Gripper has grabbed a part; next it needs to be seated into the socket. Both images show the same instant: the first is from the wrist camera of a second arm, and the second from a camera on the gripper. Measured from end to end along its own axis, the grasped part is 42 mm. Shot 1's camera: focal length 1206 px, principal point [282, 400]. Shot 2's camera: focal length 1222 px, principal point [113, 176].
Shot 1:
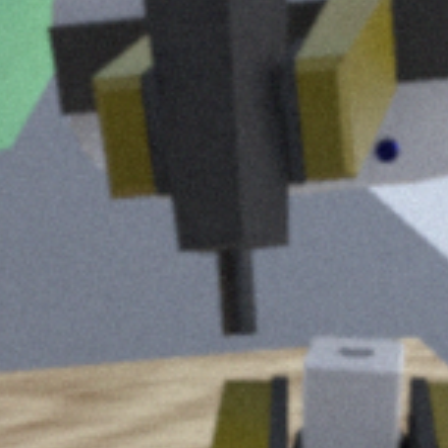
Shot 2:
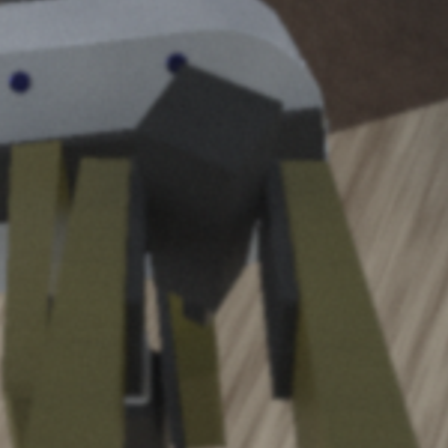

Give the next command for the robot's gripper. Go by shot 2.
Tilt the part's back end 5° left and 17° farther from the camera, pivoting on its leading end. Roll it 29° counterclockwise, as seen from its back end. Move the part 13.5 mm left and 3.3 mm farther from the camera. Then guide it straight in.
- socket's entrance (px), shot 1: [355, 351]
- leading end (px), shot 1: [240, 335]
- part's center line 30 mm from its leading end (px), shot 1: [221, 80]
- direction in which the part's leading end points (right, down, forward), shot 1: [0.07, 1.00, 0.05]
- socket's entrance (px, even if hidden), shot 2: [100, 319]
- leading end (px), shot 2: [197, 315]
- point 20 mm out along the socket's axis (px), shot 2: [79, 207]
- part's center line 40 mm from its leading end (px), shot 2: [208, 129]
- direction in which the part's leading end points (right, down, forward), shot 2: [0.02, 0.62, 0.78]
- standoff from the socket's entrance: 0.8 mm
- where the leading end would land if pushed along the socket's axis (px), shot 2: [197, 320]
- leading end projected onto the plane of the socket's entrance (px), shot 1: [240, 341]
